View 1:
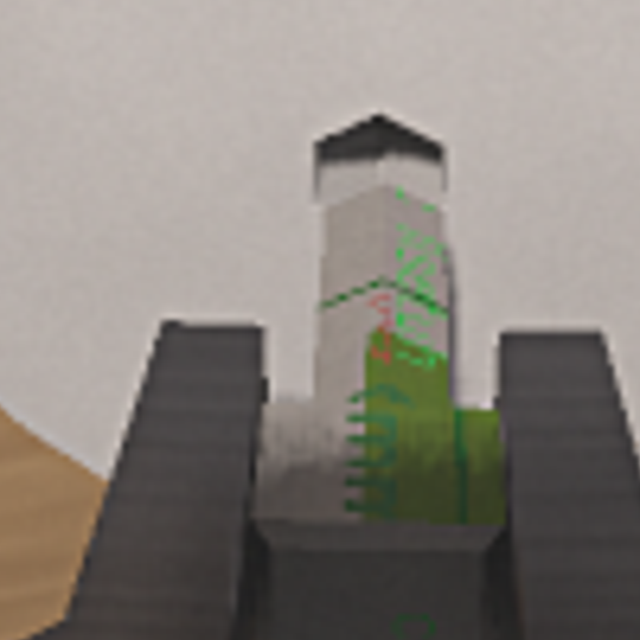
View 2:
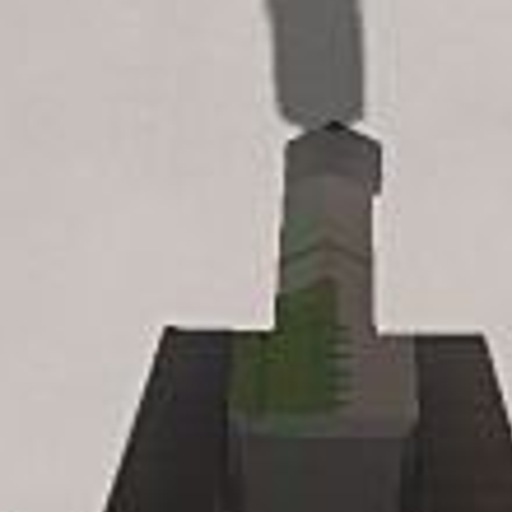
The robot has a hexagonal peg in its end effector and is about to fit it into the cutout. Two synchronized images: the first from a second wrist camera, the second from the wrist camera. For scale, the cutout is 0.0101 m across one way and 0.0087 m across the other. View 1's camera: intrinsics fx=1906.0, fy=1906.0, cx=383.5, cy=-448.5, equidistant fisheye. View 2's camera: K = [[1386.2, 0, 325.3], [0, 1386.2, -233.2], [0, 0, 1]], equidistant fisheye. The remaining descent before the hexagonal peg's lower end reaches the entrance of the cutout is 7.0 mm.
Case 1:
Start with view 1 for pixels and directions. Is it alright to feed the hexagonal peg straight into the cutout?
Yes. It's lined up and straight, so push it straight in.
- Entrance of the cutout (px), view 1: (378, 177)
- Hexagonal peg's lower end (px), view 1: (384, 235)
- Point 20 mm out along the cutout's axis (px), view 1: (373, 369)
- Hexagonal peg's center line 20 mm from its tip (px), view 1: (379, 445)
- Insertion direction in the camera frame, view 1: [0.01, -0.27, 0.96]
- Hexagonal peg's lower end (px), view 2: (326, 214)
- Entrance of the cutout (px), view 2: (333, 168)
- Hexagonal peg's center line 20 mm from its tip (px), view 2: (323, 364)
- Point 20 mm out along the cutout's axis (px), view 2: (331, 304)
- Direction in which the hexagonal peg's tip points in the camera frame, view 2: [0.01, -0.27, 0.96]
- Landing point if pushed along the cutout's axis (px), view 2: (327, 170)
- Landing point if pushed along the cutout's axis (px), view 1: (385, 173)
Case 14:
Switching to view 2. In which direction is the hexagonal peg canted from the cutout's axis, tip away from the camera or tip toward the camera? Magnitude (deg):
0 degrees
